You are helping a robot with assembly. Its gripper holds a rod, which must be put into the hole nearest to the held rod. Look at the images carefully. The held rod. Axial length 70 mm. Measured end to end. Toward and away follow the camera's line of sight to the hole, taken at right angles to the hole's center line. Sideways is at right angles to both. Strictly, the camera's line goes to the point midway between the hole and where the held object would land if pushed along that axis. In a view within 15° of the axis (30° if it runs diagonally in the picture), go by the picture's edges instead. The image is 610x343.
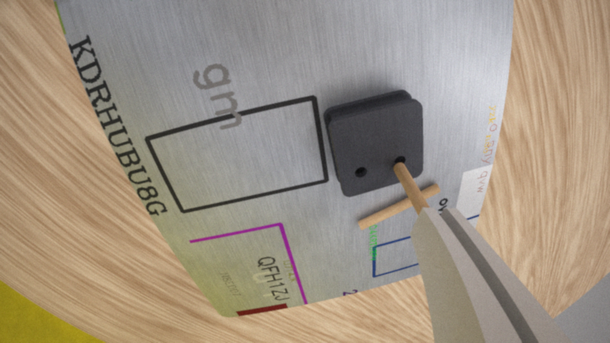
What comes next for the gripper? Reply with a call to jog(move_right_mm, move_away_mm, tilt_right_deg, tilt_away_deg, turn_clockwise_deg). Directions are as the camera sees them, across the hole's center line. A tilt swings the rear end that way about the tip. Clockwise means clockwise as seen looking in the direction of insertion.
jog(2.8, -2.5, 2, 3, 0)
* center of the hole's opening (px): (399, 161)
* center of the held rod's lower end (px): (399, 167)
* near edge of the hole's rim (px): (397, 157)
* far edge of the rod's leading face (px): (401, 171)
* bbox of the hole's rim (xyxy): [394, 155, 405, 166]
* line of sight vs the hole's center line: 42 degrees
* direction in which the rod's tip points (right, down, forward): [-0.09, -0.56, 0.82]
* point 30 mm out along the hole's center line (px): (420, 190)
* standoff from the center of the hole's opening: 1.8 mm
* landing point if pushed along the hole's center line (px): (398, 166)
